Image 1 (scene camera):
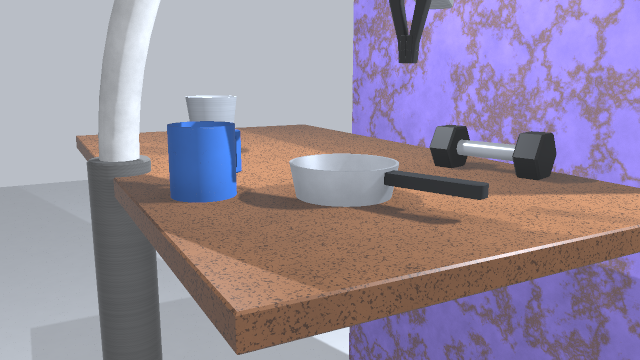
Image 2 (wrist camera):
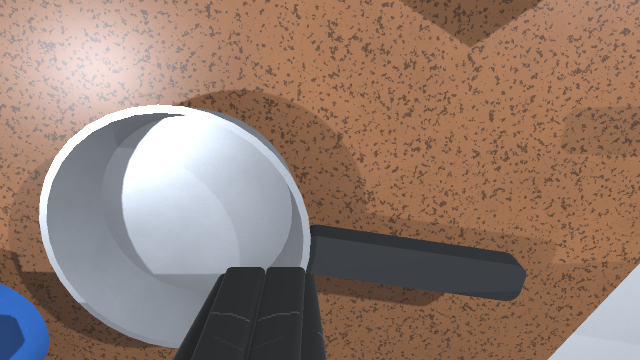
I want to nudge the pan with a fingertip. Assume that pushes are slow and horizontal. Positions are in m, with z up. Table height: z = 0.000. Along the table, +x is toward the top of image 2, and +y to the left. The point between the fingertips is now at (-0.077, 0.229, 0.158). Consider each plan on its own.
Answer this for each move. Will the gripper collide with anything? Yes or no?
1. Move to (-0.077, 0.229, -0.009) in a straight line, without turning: Yes
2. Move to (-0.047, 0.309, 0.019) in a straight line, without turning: Yes
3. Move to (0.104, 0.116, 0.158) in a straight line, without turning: No
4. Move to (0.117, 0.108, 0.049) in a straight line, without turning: Yes
